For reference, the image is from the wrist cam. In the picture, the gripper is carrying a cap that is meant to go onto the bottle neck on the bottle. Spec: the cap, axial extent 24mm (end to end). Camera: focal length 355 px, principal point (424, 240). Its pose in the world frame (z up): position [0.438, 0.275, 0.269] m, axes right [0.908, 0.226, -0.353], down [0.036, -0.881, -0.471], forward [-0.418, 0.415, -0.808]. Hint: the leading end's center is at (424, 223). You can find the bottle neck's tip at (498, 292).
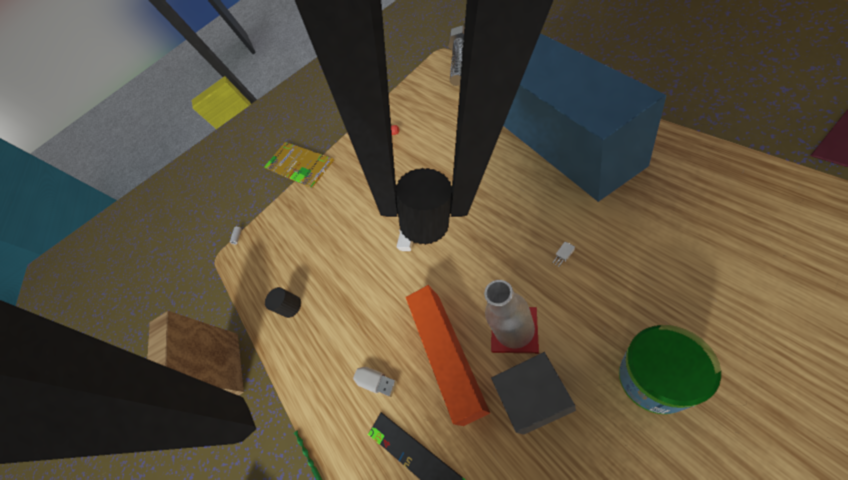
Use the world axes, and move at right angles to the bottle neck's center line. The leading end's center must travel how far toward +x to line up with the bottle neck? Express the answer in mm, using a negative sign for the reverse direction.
19.9
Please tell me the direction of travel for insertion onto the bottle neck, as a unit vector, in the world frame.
[0.01, -0.07, -1.00]
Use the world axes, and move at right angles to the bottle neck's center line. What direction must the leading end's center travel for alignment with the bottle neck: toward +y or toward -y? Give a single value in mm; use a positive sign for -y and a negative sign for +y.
-2.6
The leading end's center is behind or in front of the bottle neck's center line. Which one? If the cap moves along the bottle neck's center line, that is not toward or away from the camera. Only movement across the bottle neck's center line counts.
behind
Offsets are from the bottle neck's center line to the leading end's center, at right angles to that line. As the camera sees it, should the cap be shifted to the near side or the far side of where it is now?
the near side
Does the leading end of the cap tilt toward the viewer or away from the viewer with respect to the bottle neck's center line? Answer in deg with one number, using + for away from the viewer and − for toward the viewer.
8
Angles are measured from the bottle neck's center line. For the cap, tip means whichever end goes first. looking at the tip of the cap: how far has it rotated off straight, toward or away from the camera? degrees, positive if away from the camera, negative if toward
+8°
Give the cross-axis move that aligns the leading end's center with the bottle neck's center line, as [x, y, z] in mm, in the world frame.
[19.9, 2.6, 0.0]
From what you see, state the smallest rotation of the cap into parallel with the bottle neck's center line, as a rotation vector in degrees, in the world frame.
[4, -20, 2]
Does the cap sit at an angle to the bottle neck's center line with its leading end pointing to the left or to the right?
left
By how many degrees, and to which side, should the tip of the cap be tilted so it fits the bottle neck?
19° to the right
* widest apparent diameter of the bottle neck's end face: 29 px
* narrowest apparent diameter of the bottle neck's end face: 26 px
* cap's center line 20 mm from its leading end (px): (424, 195)
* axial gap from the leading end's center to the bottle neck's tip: 76.0 mm
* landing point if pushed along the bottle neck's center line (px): (466, 293)
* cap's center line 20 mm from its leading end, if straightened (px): (407, 196)
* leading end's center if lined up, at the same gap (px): (466, 219)
